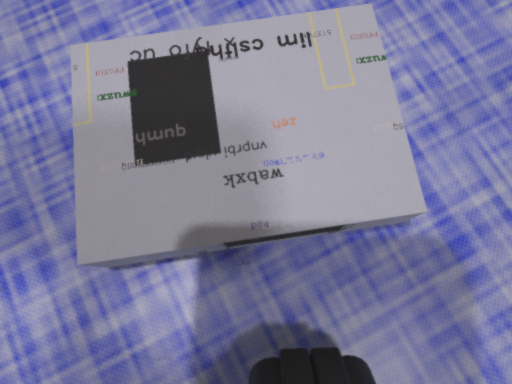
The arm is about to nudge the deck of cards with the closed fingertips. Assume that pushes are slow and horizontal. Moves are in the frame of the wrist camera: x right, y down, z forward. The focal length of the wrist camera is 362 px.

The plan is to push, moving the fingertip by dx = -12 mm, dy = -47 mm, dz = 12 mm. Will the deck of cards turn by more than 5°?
No.
